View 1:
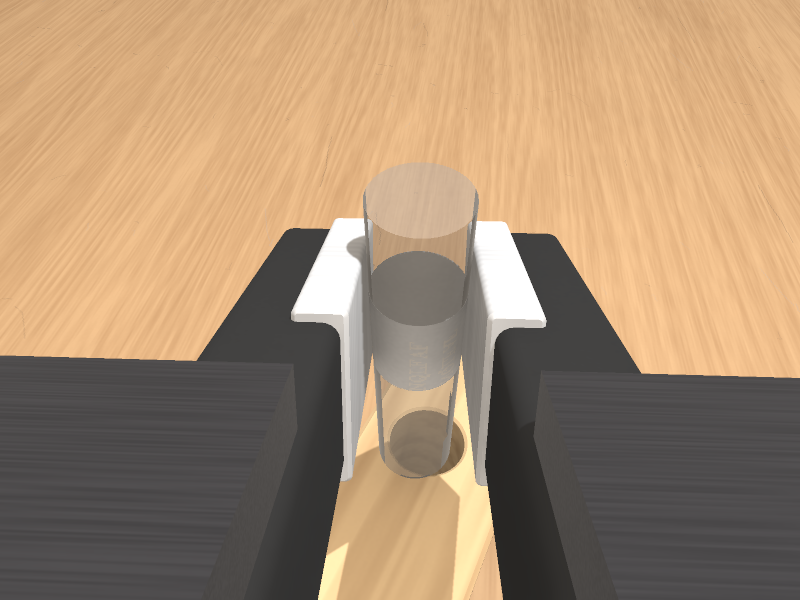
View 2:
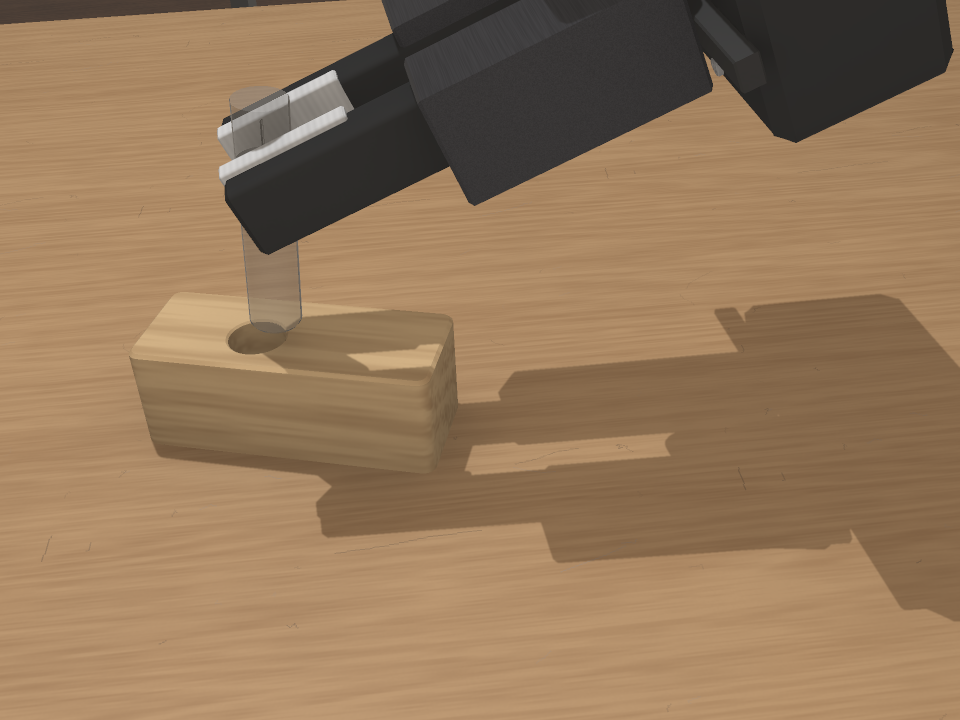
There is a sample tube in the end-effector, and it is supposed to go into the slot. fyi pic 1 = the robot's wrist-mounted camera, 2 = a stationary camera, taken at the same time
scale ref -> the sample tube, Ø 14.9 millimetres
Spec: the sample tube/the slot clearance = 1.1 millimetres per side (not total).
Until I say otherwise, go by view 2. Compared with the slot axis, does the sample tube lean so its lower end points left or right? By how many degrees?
4 degrees left

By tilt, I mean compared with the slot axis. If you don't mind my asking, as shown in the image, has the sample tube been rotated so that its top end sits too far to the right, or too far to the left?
Its top end sits 4° too far to the right.

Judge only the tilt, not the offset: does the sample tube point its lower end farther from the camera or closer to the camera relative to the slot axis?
Farther

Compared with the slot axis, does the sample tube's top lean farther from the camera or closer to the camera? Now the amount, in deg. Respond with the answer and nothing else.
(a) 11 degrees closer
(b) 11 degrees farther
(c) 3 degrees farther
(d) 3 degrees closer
d

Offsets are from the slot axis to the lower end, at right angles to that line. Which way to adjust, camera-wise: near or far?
Far.
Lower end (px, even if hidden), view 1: (414, 447)
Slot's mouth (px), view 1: (427, 439)
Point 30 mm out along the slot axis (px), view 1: (440, 355)
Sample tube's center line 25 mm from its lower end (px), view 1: (416, 382)
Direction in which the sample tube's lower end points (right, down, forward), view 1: [0.01, 0.65, 0.76]
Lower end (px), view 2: (276, 319)
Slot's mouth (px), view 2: (257, 336)
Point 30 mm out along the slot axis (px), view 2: (240, 246)
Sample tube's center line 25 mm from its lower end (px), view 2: (270, 245)
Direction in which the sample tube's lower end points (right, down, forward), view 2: [-0.05, 0.78, 0.62]
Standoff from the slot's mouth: 7.0 mm
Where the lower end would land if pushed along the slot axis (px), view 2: (279, 339)
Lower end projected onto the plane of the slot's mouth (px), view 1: (412, 464)

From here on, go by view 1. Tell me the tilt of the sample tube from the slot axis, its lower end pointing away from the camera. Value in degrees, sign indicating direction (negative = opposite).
+5
